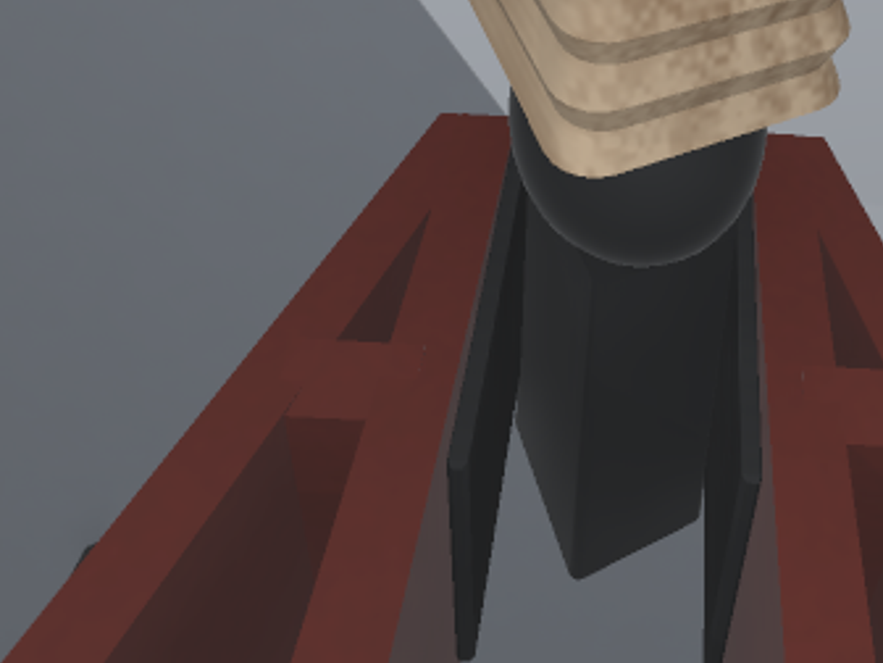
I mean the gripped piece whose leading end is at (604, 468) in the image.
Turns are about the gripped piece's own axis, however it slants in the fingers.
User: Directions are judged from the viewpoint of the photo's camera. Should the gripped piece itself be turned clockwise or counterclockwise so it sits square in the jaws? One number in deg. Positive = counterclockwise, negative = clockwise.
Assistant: -28
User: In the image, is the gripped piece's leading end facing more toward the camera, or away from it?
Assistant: Away
